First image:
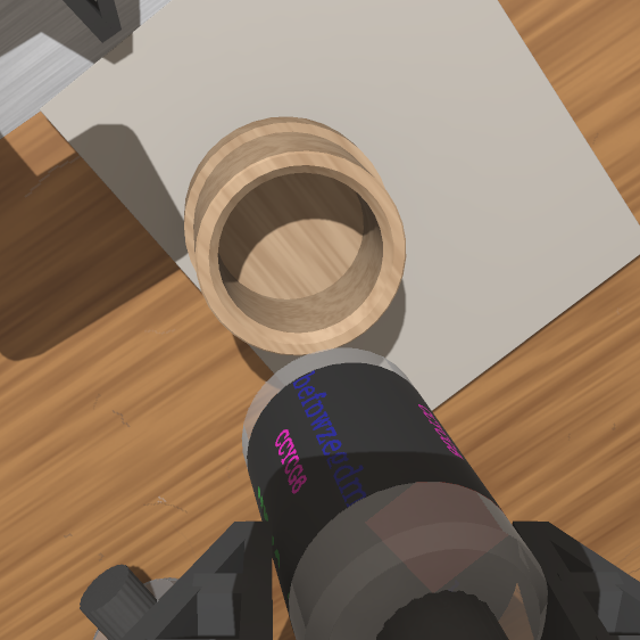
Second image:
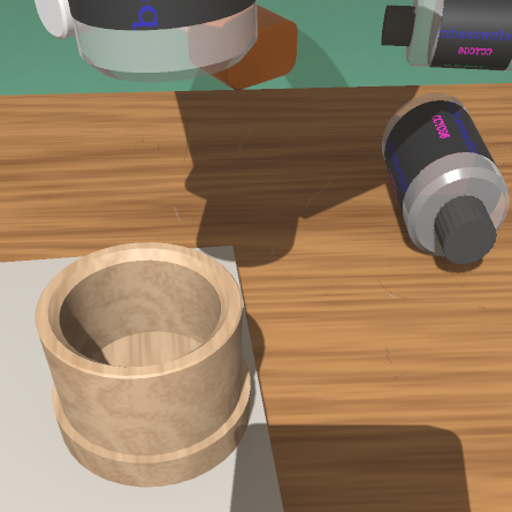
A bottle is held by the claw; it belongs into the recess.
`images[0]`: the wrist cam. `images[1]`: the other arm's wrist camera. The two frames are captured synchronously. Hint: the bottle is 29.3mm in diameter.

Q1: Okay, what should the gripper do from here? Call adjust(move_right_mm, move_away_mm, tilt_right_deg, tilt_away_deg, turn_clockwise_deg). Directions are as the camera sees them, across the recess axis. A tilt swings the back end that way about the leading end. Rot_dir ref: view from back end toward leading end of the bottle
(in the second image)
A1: adjust(-10.5, -12.0, 2, -5, 0)
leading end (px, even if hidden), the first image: (330, 425)
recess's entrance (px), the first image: (302, 257)
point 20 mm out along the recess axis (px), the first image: (317, 290)
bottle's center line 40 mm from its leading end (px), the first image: (407, 586)
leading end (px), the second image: (169, 54)
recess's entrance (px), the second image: (139, 302)
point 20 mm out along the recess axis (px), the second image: (126, 214)
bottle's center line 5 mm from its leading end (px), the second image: (165, 19)
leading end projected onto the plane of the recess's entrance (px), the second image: (185, 262)
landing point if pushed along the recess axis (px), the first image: (299, 333)
